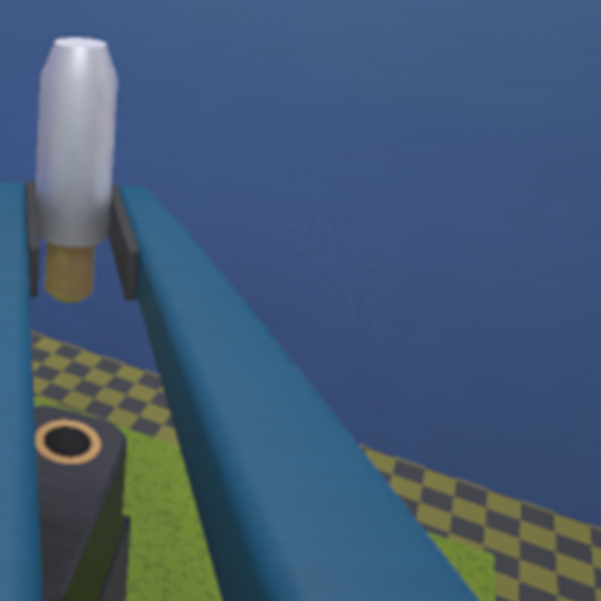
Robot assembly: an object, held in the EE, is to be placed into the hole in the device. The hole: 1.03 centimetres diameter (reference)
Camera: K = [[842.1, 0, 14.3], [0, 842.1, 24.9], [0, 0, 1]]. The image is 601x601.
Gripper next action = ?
Move the object 1.3 mm right and 3.4 mm to the near side. Then slide it straight in.
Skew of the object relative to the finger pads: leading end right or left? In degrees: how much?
0°
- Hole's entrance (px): [67, 441]
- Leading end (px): [68, 294]
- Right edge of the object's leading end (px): [85, 295]
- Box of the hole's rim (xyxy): [43, 425, 91, 457]
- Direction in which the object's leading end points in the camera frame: [-0.03, 0.99, 0.17]
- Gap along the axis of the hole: 31.3 mm
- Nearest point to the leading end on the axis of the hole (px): [74, 303]
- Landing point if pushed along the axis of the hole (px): [62, 430]
